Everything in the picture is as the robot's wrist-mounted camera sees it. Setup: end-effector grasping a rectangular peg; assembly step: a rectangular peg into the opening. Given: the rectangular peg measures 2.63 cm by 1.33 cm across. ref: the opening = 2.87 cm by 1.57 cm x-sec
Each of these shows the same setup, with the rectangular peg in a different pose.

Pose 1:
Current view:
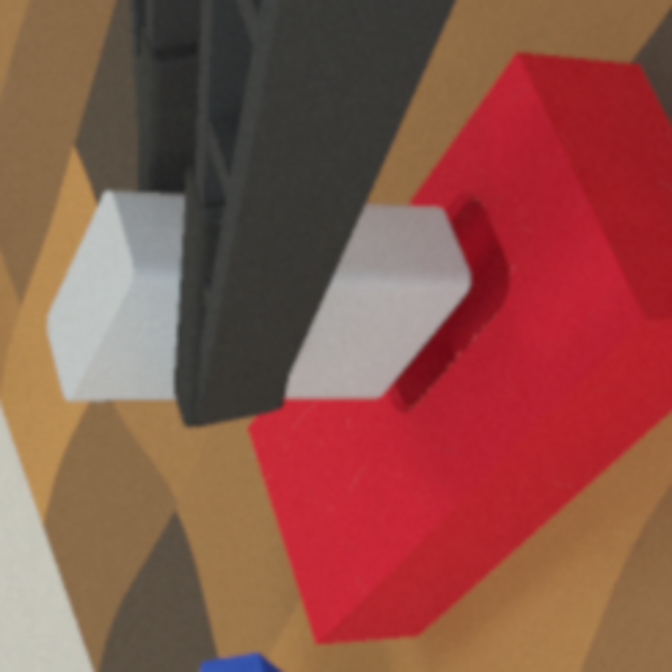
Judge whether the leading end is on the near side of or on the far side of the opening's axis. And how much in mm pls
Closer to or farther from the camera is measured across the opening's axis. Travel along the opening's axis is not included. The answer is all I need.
0 mm
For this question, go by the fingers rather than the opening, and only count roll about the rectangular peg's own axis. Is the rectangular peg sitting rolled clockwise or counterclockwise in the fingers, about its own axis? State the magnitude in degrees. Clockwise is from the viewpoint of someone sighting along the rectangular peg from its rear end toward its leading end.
0°
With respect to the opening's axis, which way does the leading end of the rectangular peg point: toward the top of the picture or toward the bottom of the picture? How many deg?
0°
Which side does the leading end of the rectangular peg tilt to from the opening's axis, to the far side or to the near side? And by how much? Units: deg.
0°

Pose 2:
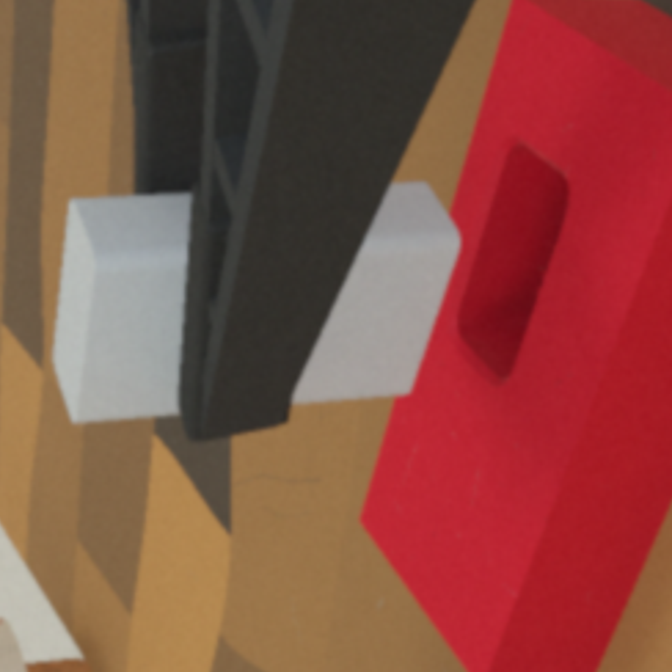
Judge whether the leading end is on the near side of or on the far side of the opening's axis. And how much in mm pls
far side, 1 mm
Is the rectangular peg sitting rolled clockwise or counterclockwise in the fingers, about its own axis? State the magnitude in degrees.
counterclockwise, 14°
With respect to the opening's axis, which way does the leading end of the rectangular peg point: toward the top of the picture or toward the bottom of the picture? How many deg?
up, 2°
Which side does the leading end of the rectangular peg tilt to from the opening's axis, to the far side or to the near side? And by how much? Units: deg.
near side, 4°

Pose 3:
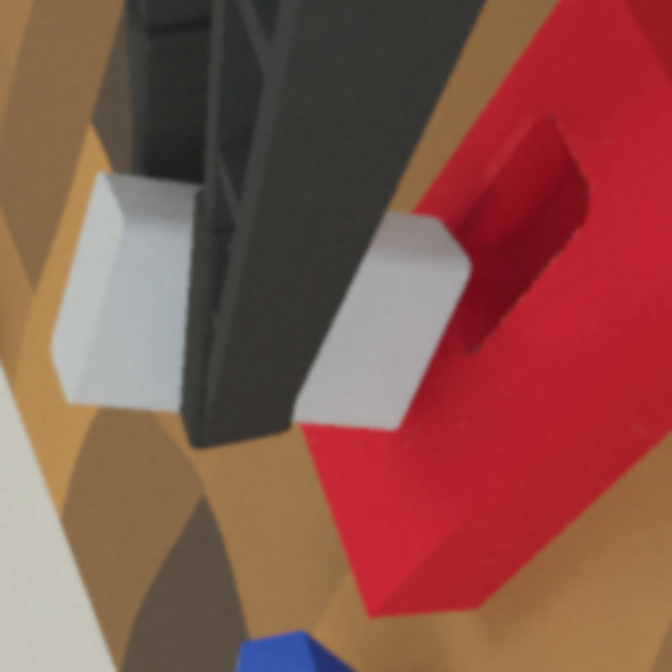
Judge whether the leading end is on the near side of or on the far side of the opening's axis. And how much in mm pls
far side, 13 mm
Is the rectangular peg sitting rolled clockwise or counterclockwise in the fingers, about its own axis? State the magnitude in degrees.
counterclockwise, 20°
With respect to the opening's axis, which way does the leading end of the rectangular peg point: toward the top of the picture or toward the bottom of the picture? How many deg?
down, 5°
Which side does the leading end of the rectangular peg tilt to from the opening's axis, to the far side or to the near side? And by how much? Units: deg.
near side, 4°

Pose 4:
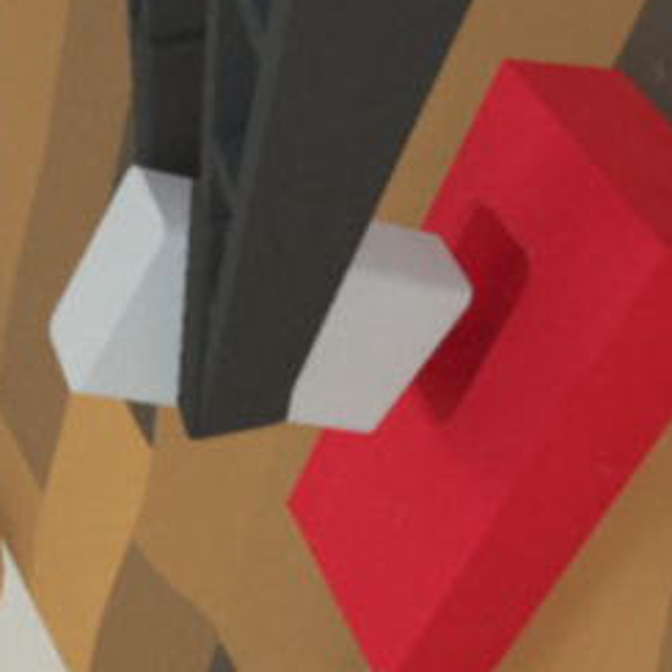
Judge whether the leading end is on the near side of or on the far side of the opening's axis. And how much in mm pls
near side, 1 mm
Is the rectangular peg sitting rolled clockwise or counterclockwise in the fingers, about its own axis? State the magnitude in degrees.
counterclockwise, 11°
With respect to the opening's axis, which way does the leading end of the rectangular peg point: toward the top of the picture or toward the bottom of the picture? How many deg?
down, 8°
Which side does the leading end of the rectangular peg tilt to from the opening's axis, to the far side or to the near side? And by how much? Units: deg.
far side, 6°

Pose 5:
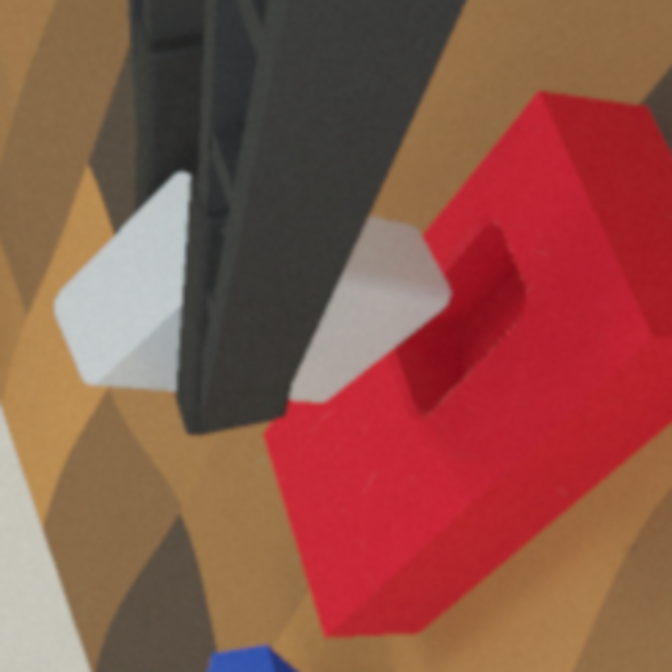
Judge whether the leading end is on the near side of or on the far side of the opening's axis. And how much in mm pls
near side, 1 mm
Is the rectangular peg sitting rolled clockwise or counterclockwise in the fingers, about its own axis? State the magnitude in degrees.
counterclockwise, 1°
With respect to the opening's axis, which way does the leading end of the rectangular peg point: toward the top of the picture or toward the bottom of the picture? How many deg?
down, 3°
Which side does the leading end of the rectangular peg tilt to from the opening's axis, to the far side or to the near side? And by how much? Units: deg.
far side, 20°

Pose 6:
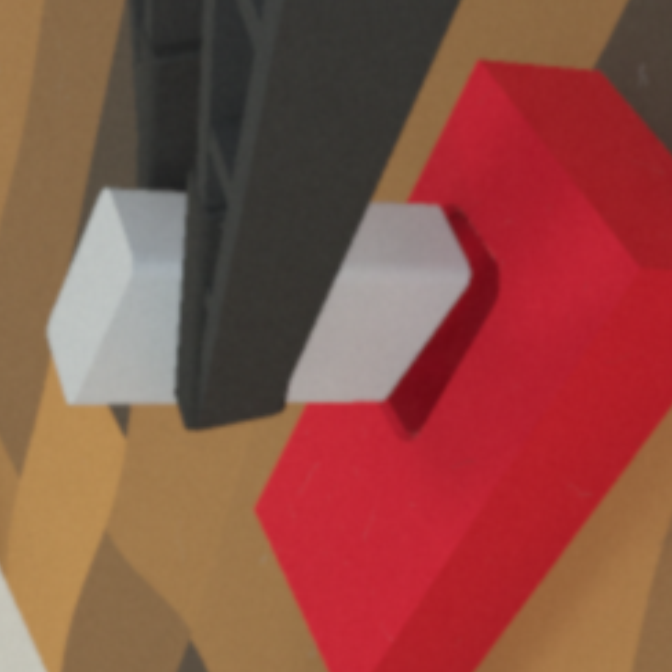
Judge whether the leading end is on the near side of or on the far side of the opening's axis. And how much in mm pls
far side, 2 mm
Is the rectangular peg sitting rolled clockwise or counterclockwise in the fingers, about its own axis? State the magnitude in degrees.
counterclockwise, 4°
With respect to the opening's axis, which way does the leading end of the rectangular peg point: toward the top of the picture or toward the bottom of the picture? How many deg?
0°
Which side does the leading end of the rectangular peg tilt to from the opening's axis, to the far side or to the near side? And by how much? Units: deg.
0°

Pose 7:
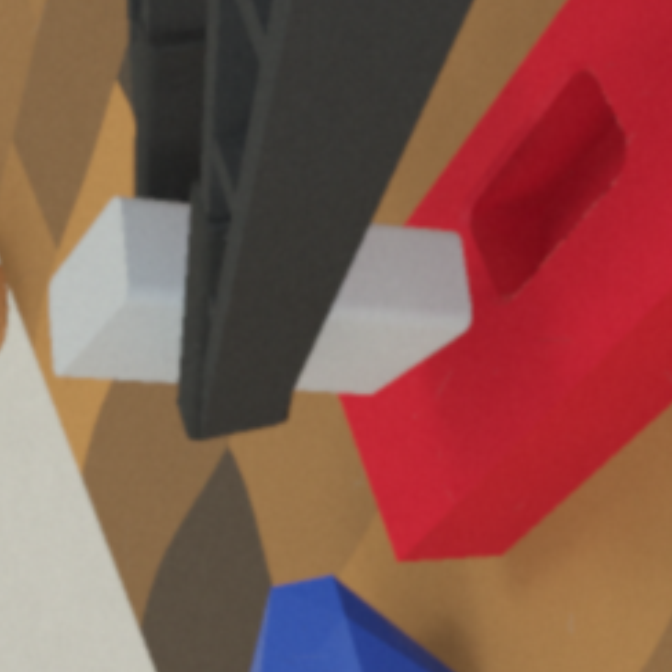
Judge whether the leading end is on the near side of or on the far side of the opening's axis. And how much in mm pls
far side, 10 mm
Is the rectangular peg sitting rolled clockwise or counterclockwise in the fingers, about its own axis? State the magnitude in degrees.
clockwise, 14°
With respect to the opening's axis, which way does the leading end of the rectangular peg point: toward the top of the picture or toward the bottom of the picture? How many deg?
down, 3°
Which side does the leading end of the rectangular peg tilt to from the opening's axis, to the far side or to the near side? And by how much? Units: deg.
near side, 2°

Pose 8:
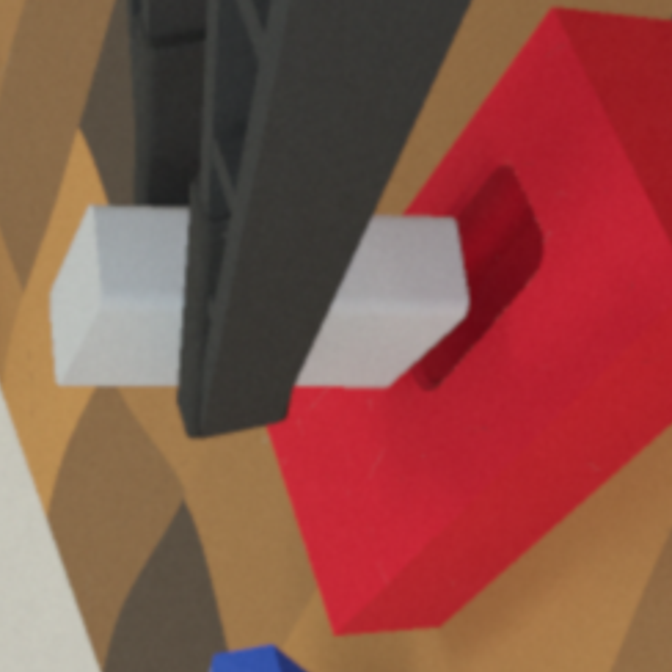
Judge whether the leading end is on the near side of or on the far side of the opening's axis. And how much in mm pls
far side, 5 mm
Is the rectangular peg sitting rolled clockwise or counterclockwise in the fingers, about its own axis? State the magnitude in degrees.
clockwise, 13°
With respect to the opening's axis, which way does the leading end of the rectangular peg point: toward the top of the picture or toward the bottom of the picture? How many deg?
0°
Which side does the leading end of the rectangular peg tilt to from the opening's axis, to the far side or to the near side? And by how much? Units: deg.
near side, 9°
